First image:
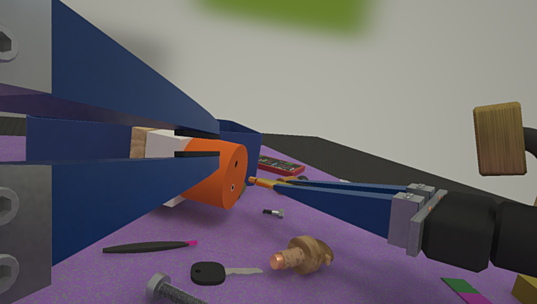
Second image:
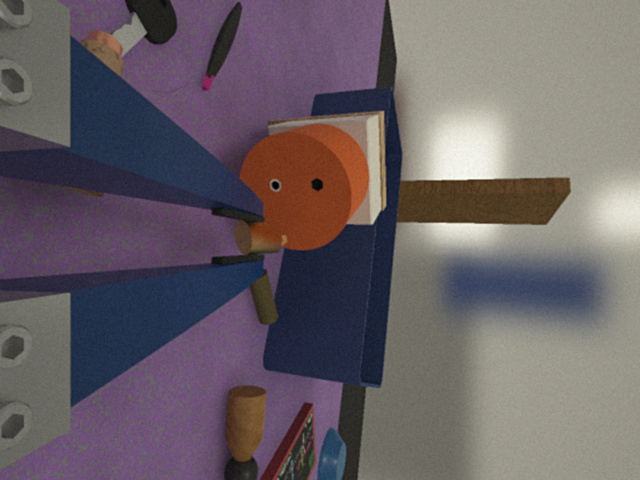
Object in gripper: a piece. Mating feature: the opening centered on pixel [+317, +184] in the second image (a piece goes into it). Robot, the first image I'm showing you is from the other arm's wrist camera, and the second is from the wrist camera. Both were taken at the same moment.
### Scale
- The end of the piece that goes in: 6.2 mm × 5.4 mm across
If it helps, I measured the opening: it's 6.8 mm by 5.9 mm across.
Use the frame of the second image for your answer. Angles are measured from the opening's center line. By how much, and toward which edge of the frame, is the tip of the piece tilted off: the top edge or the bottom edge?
23° toward the bottom edge

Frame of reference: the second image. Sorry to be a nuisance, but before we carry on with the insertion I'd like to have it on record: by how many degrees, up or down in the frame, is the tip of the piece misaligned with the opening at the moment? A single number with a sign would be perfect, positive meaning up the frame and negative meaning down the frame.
-23°

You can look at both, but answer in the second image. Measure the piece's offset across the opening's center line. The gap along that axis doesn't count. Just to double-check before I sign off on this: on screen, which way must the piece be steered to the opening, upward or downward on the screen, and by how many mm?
Upward, 29 mm

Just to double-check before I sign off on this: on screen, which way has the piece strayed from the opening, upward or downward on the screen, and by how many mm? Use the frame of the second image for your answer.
Downward, 29 mm

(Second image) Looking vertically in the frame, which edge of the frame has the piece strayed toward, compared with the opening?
The bottom edge

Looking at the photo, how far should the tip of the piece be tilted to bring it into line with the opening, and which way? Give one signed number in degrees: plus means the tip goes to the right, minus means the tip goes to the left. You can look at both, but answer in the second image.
5°

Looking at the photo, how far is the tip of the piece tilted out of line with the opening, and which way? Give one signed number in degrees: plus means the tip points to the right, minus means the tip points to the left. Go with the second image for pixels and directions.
-5°

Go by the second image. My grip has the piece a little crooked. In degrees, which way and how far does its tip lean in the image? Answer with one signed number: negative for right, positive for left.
5°

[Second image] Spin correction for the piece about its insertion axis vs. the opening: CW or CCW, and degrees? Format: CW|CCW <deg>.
CW 11

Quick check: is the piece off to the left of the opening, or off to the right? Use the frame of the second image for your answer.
It's off to the left.

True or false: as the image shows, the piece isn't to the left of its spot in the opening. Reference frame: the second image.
False

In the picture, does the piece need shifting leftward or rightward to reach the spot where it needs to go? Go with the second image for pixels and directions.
It needs shifting rightward.
